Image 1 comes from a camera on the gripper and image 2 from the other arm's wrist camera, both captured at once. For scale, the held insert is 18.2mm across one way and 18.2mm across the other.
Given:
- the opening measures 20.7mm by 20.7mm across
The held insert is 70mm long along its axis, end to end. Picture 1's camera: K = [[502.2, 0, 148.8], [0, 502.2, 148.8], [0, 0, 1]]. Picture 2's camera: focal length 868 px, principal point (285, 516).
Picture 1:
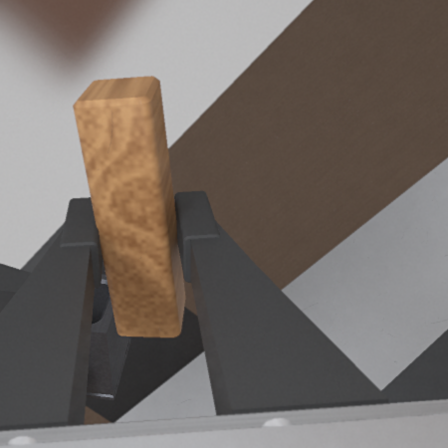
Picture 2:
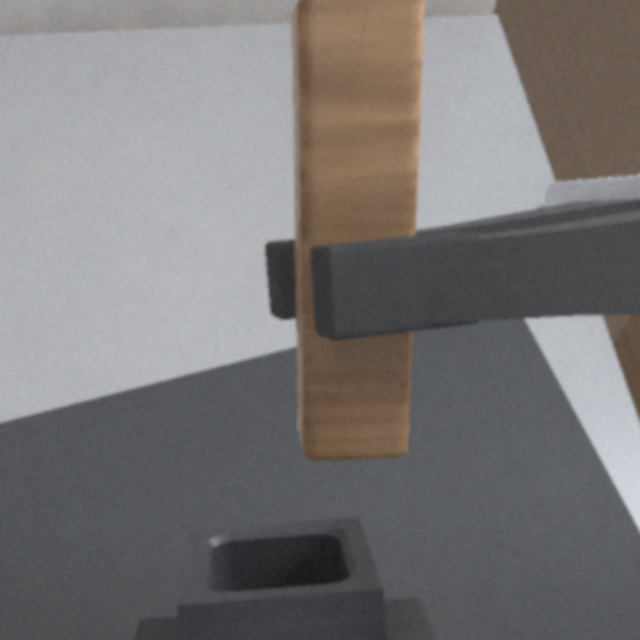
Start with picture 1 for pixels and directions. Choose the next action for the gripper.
Swing the held insert's rear end 4° to the right, pivoting on its tip. Move the held insert 23 mm to the left and 23 mm away from the viewer. Then slide it straight in.
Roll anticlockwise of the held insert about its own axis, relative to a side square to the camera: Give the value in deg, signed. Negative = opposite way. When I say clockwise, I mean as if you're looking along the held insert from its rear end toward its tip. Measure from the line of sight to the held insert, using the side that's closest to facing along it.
-15
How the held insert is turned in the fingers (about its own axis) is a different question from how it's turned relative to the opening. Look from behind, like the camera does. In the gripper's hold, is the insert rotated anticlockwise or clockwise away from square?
It's rotated clockwise by 12 degrees.
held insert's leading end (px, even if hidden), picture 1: (152, 316)
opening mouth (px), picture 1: (75, 299)
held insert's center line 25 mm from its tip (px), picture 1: (141, 245)
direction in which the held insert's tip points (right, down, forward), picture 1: [0.12, 0.90, 0.41]
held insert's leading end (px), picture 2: (350, 444)
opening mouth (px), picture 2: (276, 556)
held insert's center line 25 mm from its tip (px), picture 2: (352, 304)
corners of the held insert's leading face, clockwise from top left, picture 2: (303, 432), (387, 429), (401, 458), (310, 461)
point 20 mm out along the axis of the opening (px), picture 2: (266, 429)
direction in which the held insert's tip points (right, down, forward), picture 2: [0.02, 0.91, 0.41]
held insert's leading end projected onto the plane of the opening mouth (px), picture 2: (352, 488)
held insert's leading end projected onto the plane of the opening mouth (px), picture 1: (154, 338)
